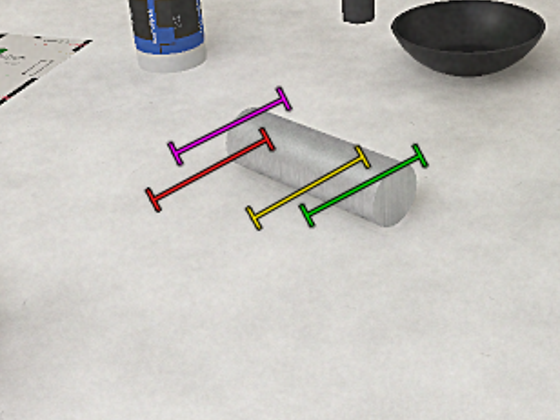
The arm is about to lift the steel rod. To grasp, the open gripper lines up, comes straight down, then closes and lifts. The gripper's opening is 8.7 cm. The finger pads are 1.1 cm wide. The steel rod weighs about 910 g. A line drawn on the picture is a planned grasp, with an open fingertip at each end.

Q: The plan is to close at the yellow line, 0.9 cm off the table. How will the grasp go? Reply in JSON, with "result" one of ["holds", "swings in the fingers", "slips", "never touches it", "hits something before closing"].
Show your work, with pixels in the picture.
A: Open fingertips: (253, 218) and (362, 157)
Way in: clear.
The fingers overlap it by 2.7 cm from their tips.
Width at the pads: 3.5 cm
Once gripped, the pads press on it head-on.
Weight: about 910 g
Center of mass: (317, 163), 0.4 cm horizontally from the middle of where it's gripped
The pads can hold that.
Answer: {"result": "holds"}
